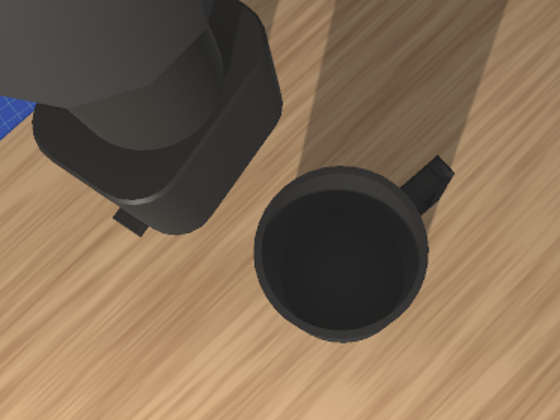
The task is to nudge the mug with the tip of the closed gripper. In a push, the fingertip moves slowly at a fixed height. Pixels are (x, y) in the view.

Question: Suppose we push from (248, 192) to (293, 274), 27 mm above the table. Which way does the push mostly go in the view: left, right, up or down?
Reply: down

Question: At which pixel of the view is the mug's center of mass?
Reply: (350, 258)

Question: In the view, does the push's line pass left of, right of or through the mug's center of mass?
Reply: Left of it

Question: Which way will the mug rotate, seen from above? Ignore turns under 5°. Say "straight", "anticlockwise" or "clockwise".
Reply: anticlockwise
